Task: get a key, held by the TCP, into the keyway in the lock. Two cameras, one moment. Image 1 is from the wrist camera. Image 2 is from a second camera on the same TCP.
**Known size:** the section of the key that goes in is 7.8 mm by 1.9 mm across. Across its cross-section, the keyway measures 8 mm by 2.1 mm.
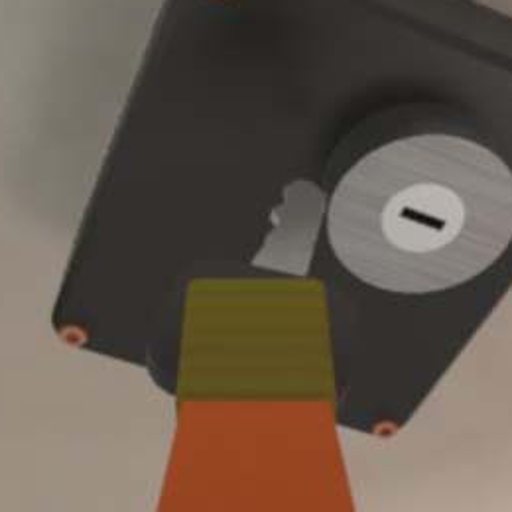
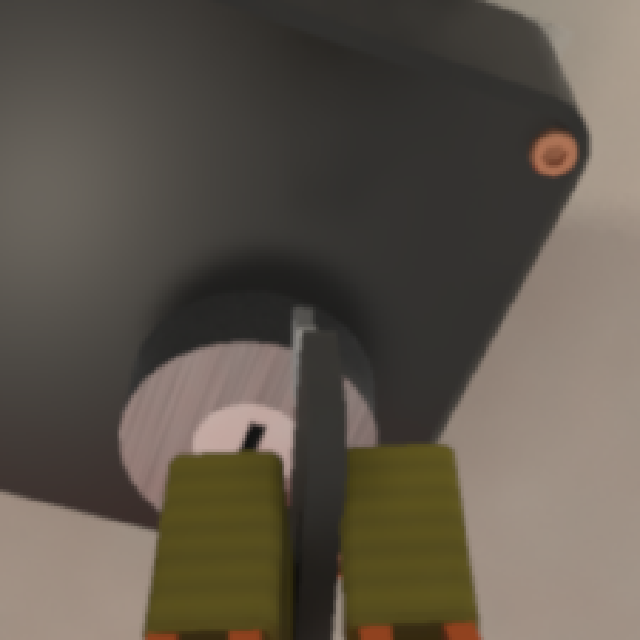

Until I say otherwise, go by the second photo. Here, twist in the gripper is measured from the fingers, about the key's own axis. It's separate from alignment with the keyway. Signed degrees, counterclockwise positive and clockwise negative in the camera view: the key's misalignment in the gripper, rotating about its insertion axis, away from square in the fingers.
-7°
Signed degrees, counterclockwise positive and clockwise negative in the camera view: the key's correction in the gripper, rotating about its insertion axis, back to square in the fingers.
7°
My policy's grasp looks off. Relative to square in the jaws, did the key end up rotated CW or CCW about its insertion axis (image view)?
CW
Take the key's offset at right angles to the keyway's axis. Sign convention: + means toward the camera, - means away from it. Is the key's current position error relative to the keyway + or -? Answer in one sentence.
The error is +.
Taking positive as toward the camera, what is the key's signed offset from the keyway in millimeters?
+20.8 mm
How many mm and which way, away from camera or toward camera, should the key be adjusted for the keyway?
20.8 mm away from the camera.
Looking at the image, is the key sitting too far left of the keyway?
No
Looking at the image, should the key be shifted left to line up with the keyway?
Yes
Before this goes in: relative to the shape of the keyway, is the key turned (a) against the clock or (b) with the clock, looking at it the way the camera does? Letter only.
a
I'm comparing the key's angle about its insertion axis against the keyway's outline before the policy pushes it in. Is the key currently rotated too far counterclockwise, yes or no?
Yes.
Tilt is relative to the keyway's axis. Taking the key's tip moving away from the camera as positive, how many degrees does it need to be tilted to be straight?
-12°
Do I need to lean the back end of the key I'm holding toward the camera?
No.
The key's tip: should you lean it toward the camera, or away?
toward
